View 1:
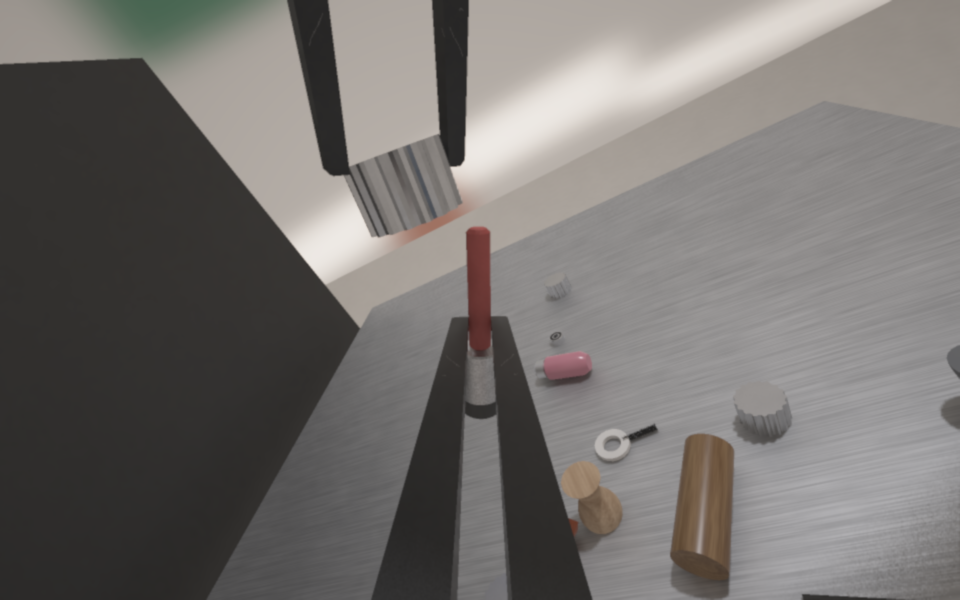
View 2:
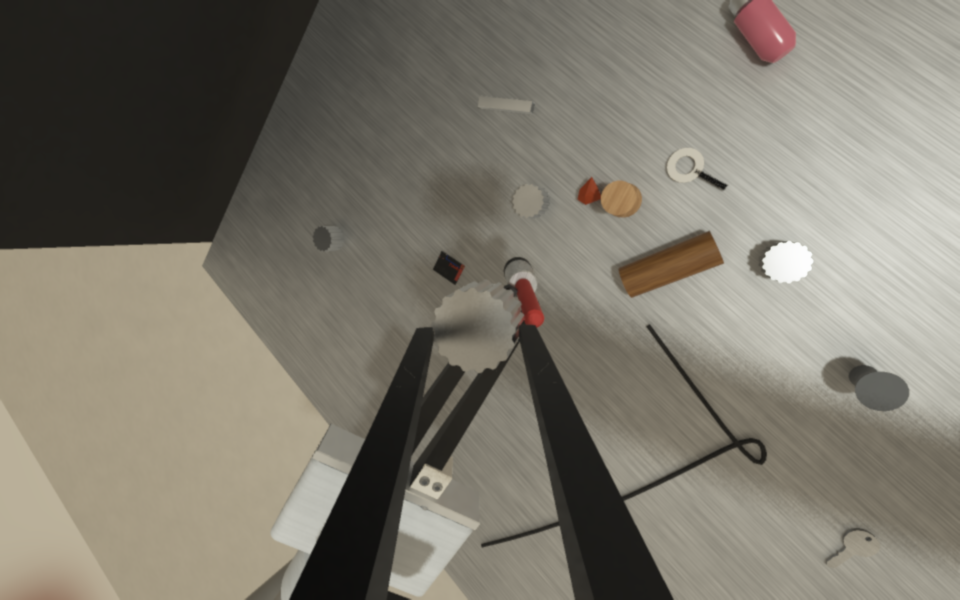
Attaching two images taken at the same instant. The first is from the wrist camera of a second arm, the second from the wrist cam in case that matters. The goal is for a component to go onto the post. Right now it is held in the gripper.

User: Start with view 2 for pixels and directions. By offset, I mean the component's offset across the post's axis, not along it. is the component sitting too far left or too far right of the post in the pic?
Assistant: too far left
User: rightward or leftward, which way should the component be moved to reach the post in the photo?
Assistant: rightward
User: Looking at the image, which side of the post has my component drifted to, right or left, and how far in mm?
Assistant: Left, 18.8 mm
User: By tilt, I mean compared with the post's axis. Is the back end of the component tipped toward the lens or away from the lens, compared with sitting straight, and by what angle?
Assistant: Toward the lens, 12.7°
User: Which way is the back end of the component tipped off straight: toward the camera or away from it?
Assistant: The back end is tipped toward the camera.
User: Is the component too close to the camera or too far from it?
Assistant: Too close
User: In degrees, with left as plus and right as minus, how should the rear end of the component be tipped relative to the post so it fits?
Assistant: -12.7°
